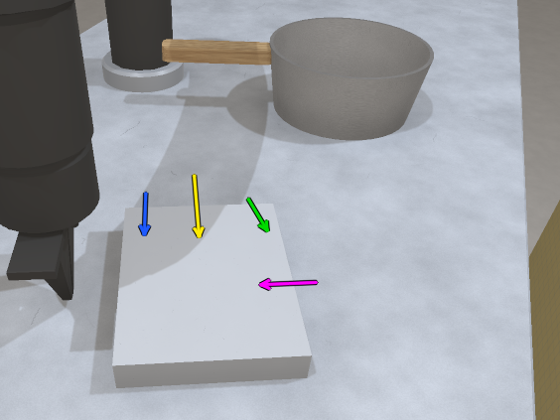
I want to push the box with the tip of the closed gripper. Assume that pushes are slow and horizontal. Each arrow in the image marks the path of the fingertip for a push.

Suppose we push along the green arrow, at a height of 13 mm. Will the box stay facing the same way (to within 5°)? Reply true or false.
false
